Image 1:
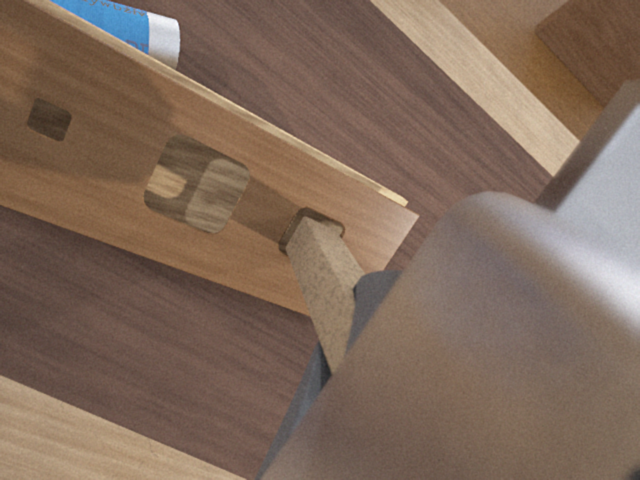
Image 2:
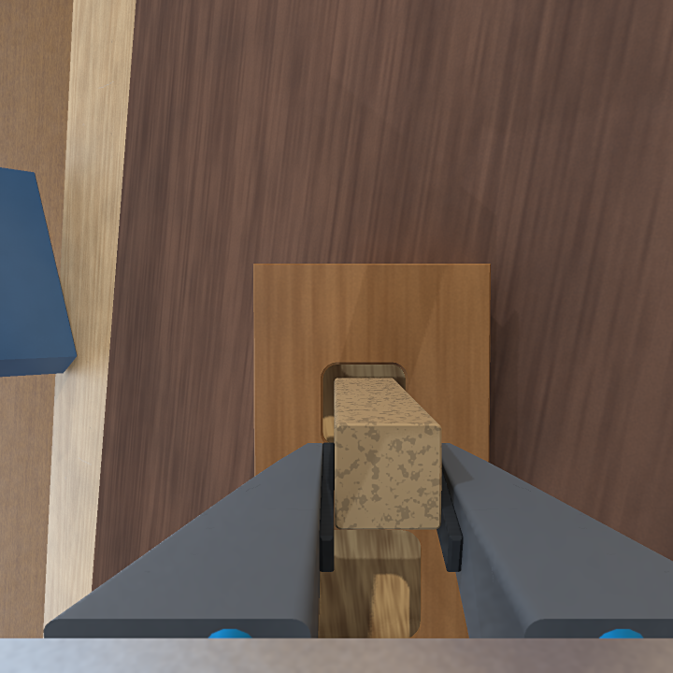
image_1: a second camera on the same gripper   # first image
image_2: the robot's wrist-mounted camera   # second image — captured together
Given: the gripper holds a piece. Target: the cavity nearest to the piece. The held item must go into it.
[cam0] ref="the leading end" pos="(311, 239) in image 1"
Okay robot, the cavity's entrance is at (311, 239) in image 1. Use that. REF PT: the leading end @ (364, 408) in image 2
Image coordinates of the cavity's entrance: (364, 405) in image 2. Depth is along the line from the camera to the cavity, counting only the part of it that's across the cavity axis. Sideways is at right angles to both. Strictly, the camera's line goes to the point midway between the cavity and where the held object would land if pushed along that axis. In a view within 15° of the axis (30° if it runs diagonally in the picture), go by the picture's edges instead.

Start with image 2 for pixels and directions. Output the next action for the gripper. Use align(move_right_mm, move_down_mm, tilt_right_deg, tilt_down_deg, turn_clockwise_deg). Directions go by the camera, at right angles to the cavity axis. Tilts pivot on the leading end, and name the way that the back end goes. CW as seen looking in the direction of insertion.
align(0.0, -0.4, 0, 0, 0)

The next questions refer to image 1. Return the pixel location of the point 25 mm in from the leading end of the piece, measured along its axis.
(326, 269)

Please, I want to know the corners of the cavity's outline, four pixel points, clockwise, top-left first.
(301, 205), (347, 227), (320, 270), (275, 251)

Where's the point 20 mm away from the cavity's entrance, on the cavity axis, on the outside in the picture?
(323, 261)

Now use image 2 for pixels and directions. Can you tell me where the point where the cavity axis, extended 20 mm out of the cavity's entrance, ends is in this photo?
(367, 417)

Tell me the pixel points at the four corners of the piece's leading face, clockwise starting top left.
(334, 377), (394, 377), (394, 438), (334, 438)

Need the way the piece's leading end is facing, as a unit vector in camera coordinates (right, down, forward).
[0.00, -0.03, 1.00]

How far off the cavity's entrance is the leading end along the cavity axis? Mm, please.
1 mm

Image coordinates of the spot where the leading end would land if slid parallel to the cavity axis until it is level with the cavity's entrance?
(364, 407)

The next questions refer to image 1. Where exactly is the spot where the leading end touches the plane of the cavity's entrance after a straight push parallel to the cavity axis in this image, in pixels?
(310, 238)

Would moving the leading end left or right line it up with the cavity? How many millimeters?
0 mm
